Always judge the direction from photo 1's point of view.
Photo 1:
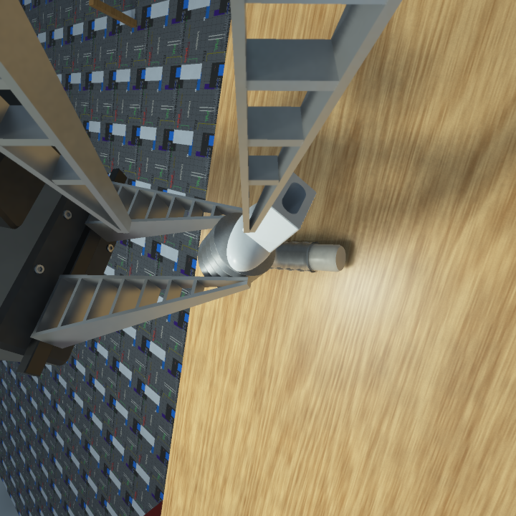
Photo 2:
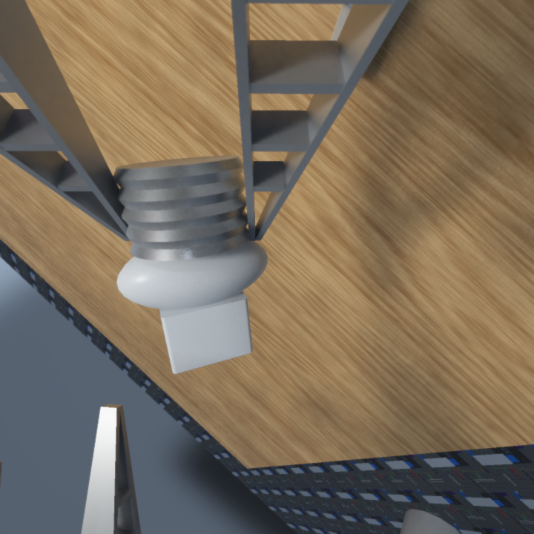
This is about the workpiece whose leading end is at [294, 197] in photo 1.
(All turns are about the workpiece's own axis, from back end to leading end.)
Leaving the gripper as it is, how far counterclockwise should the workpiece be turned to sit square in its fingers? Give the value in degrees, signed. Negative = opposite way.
19
